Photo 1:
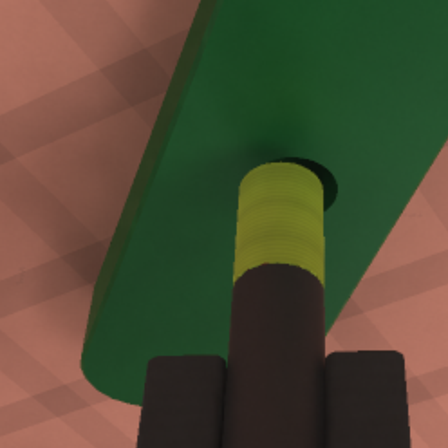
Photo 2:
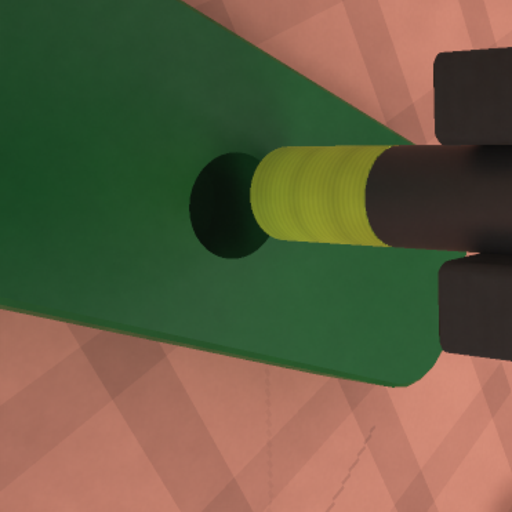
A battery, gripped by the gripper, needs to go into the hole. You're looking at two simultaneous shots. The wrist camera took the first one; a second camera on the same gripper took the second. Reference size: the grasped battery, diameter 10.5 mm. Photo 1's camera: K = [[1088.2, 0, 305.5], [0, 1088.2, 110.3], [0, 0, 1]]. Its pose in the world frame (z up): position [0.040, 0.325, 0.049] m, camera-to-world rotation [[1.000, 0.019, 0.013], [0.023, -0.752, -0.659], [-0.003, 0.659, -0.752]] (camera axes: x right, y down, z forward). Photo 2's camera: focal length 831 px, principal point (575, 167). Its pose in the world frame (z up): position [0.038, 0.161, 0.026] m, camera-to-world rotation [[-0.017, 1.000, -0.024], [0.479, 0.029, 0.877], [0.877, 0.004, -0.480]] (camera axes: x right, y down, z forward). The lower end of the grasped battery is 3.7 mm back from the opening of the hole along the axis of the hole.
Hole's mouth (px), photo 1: (292, 190)
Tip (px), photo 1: (281, 190)
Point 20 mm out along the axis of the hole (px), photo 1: (290, 312)
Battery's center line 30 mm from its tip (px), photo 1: (275, 395)
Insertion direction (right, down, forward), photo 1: [0.00, -0.66, 0.75]
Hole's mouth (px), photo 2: (236, 205)
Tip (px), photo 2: (286, 193)
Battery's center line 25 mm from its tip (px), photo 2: (468, 198)
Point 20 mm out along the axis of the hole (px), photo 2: (374, 210)
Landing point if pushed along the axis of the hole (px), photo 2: (263, 192)
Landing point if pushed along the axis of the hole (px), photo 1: (281, 169)
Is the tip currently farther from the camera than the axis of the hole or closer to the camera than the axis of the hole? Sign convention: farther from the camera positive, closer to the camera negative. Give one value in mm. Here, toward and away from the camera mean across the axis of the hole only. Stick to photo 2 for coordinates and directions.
4
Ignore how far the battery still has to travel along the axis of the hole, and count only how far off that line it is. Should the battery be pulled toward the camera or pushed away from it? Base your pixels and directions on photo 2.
pulled
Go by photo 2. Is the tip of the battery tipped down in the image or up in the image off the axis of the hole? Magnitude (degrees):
0°
